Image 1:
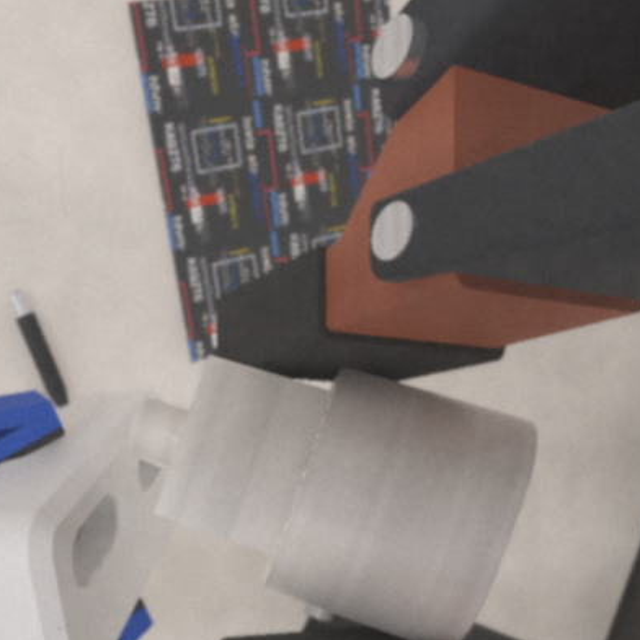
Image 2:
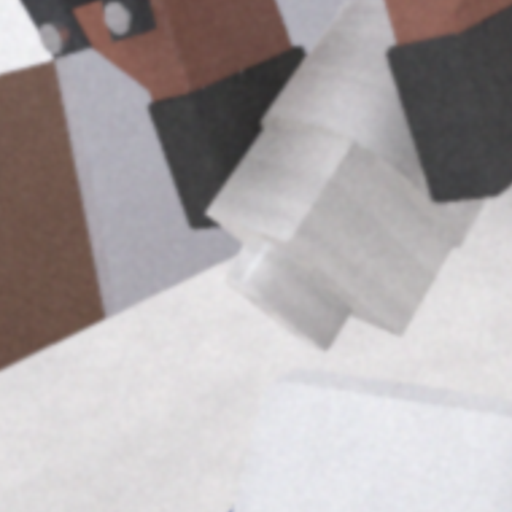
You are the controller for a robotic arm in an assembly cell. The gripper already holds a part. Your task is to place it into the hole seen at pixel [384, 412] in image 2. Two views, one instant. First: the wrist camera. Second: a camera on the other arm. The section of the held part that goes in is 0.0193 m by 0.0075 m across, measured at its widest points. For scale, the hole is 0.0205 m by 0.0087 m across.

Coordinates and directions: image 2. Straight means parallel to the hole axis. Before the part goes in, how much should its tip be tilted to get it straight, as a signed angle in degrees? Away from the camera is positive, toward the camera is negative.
-8°
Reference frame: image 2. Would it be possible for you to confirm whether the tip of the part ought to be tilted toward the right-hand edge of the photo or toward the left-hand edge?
It ought to be tilted toward the right-hand edge.
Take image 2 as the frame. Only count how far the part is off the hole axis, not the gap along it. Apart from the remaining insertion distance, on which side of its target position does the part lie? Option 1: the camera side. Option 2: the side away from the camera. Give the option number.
2
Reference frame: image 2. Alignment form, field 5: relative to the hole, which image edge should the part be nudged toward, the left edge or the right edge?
Right edge
